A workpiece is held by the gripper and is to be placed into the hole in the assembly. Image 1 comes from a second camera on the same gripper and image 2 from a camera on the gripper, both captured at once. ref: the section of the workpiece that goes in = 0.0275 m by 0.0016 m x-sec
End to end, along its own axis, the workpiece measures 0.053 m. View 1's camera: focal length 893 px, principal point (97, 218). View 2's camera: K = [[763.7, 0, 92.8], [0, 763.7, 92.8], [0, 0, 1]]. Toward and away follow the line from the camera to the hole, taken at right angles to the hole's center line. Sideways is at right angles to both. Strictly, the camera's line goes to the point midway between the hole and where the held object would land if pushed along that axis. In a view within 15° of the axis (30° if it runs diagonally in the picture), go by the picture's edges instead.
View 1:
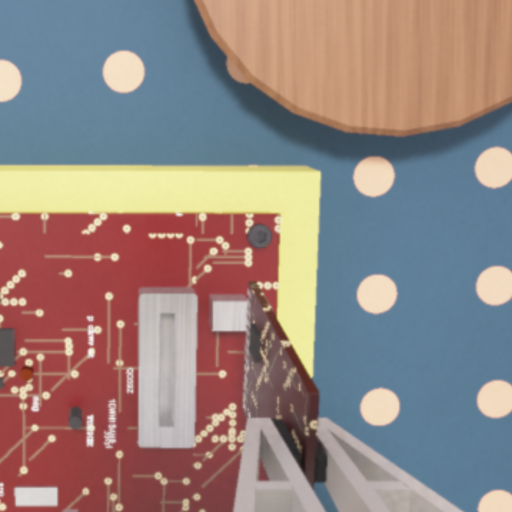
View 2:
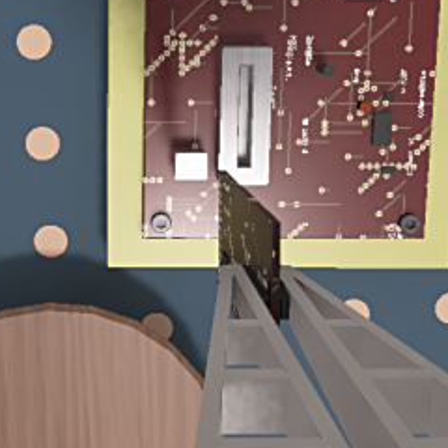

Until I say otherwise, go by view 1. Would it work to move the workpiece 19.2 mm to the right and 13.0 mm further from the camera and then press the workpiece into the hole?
No. That move goes the wrong way. Tilt the workpiece's back end 4 degrees nearer to the camera, pivoting on its tip. Move the workpiece 19.2 mm to the left and 13.0 mm further from the camera. Then guide it straight in.
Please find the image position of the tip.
(249, 345)
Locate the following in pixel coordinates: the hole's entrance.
(167, 371)
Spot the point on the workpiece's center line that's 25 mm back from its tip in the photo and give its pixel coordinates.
(272, 398)
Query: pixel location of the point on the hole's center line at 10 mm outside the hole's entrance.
(170, 384)
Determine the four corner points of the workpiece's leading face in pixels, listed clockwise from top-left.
(247, 280), (256, 280), (250, 408), (242, 408)
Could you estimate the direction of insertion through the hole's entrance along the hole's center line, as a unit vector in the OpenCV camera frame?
[0.00, -0.15, 0.99]
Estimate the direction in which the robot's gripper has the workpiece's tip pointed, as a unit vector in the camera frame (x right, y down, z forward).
[0.00, -0.23, 0.97]
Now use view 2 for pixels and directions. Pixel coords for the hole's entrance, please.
(245, 117)
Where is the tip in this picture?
(221, 226)
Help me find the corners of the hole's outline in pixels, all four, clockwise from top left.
(240, 66), (253, 66), (250, 167), (237, 167)
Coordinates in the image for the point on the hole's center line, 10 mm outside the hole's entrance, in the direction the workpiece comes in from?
(252, 123)
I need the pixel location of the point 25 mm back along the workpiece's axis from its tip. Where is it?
(242, 256)
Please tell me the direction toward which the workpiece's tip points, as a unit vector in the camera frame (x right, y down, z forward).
[0.00, -0.07, 1.00]
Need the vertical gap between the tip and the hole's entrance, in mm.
40.7
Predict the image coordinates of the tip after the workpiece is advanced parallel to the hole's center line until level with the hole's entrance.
(198, 181)
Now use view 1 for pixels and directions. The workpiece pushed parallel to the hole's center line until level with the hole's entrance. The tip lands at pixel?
(221, 297)
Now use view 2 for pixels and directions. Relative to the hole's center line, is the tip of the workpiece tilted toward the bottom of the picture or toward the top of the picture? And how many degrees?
5 degrees down
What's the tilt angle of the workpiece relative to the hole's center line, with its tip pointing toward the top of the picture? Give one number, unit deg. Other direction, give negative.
-5
